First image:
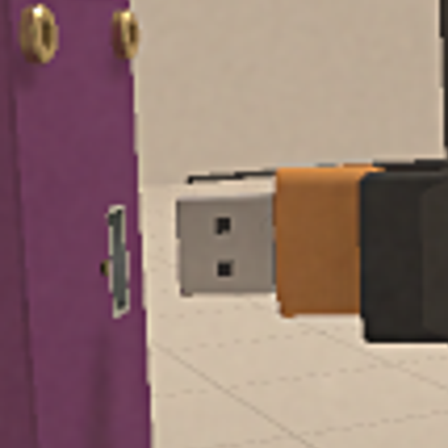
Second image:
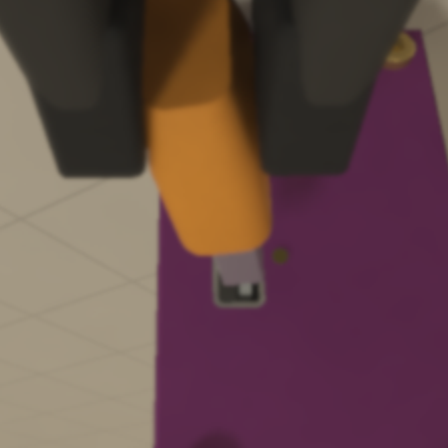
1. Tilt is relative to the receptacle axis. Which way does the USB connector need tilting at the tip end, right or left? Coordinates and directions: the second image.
Left
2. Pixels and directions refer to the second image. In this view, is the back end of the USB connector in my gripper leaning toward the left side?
Yes
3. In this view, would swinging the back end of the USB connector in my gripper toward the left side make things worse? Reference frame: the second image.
Yes
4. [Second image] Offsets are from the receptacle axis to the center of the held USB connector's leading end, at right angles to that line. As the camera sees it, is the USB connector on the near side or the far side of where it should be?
the near side
